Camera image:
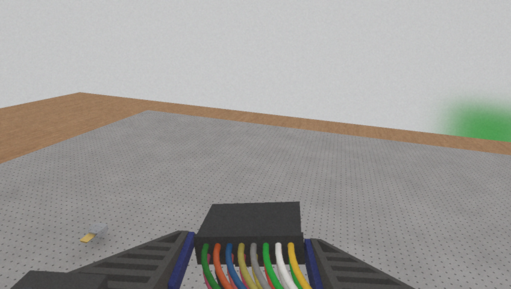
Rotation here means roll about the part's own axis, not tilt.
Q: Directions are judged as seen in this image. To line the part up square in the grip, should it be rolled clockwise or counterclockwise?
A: Clockwise
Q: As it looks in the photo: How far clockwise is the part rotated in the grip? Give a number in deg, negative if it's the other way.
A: -8.8
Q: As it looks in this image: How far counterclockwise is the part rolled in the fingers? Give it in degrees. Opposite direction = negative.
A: 8.8
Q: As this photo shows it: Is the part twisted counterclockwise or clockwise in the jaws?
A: Counterclockwise
